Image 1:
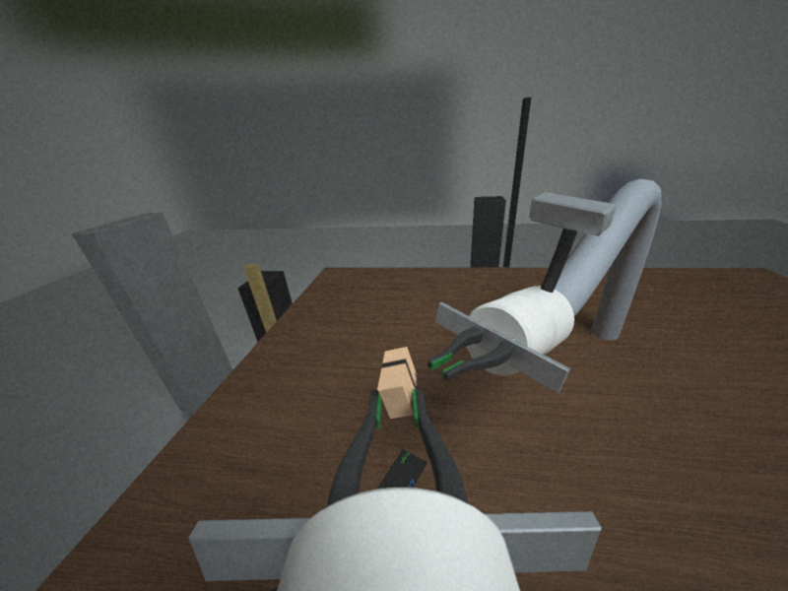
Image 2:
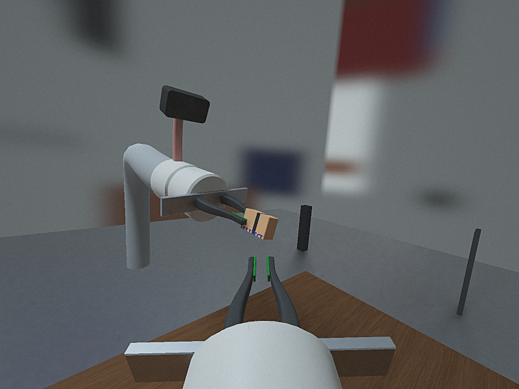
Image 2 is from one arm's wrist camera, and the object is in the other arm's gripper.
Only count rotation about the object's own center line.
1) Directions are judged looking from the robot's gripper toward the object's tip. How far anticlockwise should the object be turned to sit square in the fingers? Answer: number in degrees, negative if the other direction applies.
-16.8

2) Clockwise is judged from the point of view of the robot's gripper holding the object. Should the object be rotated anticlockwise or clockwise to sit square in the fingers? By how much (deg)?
clockwise, 16.8°

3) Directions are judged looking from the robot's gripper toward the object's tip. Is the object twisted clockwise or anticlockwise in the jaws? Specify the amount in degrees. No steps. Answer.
anticlockwise, 16.8°

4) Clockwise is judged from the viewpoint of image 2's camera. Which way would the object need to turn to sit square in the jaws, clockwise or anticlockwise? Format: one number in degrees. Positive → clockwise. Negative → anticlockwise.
-16.8
